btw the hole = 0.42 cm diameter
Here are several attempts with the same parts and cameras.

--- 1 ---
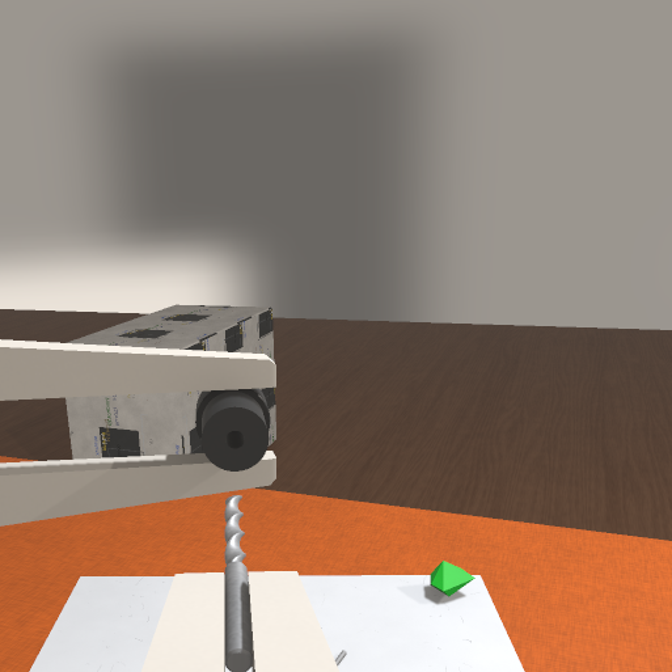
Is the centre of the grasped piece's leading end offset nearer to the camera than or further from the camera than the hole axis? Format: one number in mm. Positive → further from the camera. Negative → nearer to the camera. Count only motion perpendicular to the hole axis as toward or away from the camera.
2.1

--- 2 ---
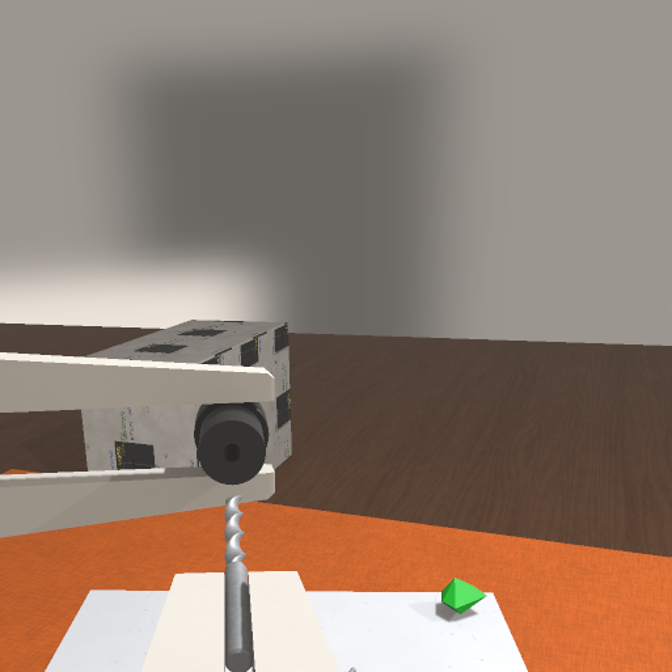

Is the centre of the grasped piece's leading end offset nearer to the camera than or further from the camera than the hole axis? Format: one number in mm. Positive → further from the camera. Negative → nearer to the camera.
0.0

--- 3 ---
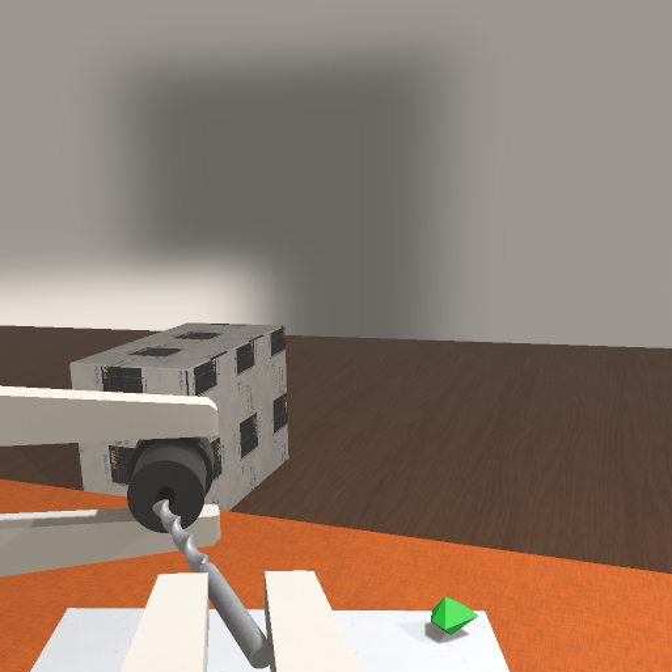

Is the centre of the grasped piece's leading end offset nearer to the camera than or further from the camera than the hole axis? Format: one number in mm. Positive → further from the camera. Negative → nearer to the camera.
-1.7

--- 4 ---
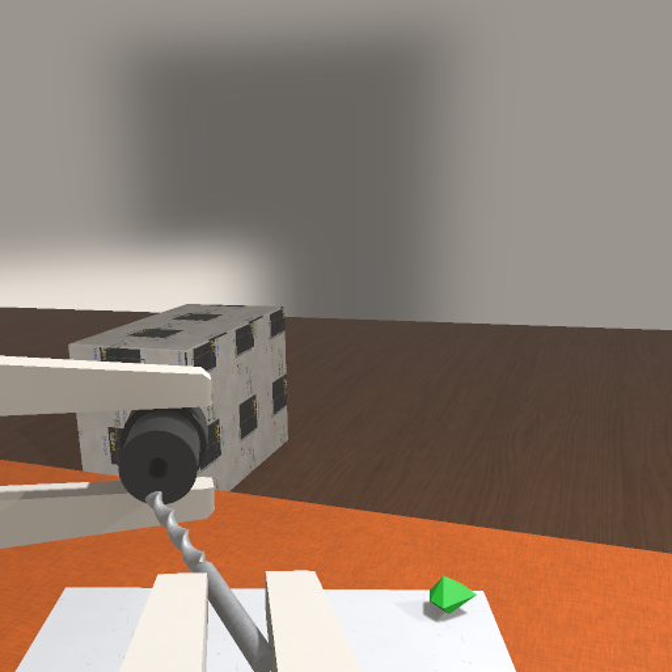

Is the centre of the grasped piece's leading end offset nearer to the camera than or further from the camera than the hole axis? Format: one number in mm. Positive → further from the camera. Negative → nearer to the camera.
2.7
